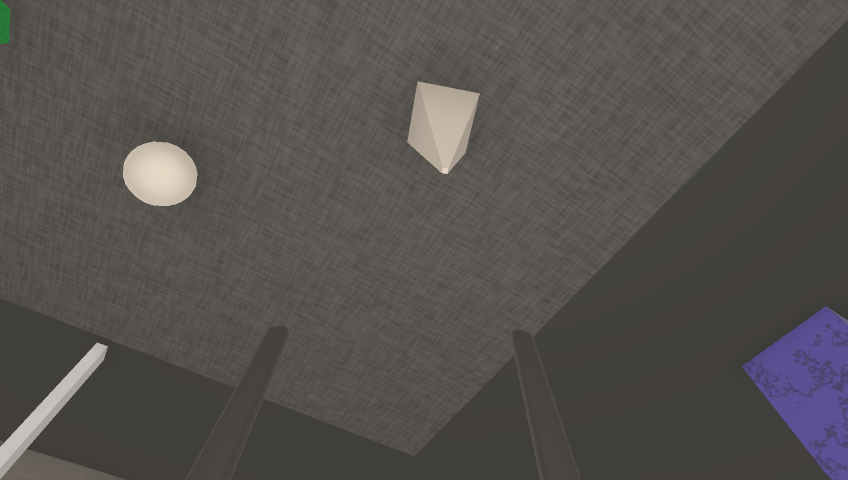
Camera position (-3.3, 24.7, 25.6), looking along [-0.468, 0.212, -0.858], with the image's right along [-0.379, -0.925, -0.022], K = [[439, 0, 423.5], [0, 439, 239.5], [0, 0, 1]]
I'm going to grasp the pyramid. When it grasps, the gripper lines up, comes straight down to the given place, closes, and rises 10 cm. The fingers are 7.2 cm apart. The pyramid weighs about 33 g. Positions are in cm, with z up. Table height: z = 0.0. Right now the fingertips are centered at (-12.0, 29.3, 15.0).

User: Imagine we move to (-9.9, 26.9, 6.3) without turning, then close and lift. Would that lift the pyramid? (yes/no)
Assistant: yes

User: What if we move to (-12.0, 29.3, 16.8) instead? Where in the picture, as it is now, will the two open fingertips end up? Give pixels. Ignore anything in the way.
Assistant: (270, 374) and (520, 379)

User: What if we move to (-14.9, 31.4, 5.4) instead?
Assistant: (334, 257) and (464, 259)

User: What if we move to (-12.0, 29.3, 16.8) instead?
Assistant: (270, 374) and (521, 379)

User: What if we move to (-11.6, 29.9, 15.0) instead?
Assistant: (265, 327) and (490, 331)

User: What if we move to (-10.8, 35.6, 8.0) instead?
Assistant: (205, 248) and (354, 250)

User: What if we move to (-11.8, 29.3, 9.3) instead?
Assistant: (324, 238) and (490, 240)

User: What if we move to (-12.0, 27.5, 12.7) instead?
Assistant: (350, 273) and (551, 276)

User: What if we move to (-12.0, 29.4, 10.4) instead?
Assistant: (318, 254) and (492, 257)
